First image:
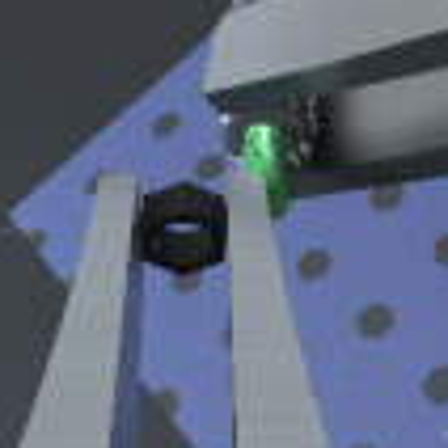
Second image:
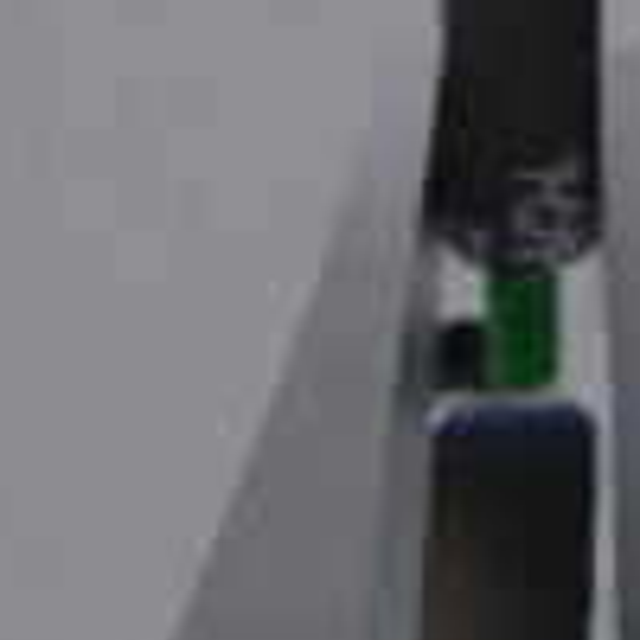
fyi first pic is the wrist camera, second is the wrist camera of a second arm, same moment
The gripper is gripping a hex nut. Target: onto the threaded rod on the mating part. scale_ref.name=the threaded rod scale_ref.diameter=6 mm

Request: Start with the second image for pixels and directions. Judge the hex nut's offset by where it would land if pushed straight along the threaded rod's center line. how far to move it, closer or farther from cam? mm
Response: closer, 8 mm
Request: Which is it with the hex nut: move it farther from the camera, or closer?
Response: Move it closer to the camera, 8 mm.
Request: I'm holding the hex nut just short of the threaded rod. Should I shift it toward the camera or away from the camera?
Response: I should shift it toward the camera.
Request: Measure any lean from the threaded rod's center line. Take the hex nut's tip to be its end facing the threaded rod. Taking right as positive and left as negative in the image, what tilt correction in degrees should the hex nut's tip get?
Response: 6°
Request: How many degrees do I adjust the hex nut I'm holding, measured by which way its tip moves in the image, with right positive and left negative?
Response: 6°
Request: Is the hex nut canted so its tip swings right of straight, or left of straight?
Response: Left
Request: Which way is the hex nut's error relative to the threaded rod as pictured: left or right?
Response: Left
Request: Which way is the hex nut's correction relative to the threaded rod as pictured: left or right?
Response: Right
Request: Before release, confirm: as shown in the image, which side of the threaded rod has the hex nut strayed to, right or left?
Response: Left
